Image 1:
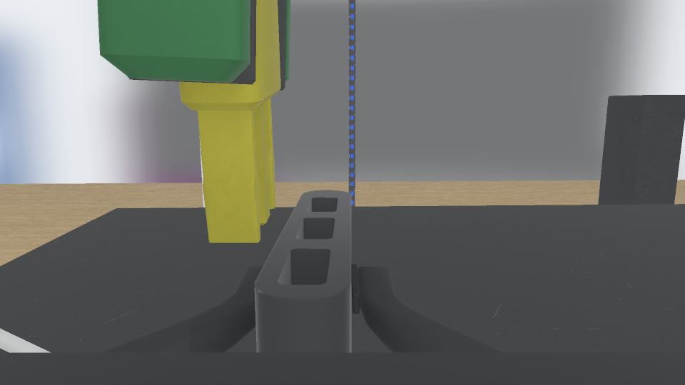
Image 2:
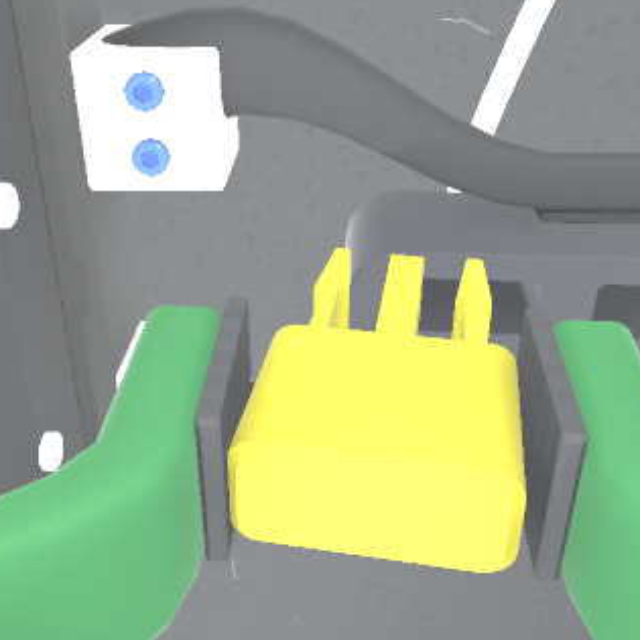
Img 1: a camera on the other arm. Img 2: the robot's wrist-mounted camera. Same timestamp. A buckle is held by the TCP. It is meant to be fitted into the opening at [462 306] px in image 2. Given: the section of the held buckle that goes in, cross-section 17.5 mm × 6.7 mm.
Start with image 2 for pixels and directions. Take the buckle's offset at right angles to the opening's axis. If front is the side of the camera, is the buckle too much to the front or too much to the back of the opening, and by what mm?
Too much to the front, 9.6 mm.

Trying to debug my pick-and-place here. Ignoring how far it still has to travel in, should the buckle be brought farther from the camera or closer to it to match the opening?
Farther

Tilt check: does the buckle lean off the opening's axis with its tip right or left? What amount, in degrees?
right, 6.4 deg

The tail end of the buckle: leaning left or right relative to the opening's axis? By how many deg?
left, 6.4 deg

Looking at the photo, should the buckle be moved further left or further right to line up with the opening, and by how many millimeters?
Further right, 6.0 mm

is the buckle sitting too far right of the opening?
no

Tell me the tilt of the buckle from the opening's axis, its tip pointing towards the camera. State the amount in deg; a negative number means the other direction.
-1.4

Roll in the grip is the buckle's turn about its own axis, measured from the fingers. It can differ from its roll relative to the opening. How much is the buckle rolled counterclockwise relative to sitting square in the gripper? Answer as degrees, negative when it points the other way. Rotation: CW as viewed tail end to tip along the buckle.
0.0
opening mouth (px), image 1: (306, 264)
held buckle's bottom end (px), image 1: (245, 222)
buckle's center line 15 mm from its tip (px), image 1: (239, 121)
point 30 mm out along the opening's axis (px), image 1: (304, 81)
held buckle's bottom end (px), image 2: (406, 281)
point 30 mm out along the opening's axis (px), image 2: (495, 473)
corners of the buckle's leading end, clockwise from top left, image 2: (334, 247), (483, 259), (477, 314), (333, 301)
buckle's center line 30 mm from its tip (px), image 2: (377, 462)
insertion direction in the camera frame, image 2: [0.07, -0.46, 0.89]
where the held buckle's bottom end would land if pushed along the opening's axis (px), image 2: (403, 244)
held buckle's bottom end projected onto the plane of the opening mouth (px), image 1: (247, 280)
